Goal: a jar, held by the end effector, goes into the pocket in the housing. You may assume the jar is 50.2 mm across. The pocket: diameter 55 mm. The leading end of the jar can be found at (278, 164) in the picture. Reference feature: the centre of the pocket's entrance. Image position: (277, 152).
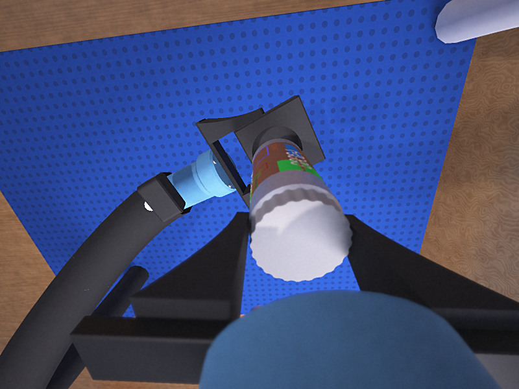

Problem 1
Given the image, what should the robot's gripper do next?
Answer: Tilt the jar's back end 3 degrees toward the top of the picture, pivoting on its leading end. Shift the jar 0.002 m to the right and 0.005 m toward the top of the picture. Then slide it straight in.
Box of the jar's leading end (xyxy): [254, 140, 302, 186]
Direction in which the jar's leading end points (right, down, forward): [-0.01, -0.44, 0.90]
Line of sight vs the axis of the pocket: 13 degrees
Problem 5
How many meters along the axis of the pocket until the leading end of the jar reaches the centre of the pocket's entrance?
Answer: Unclear when looking along the axis: roughly 0.026 to 0.051 m. A side view would help.
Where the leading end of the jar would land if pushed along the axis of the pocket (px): (275, 156)
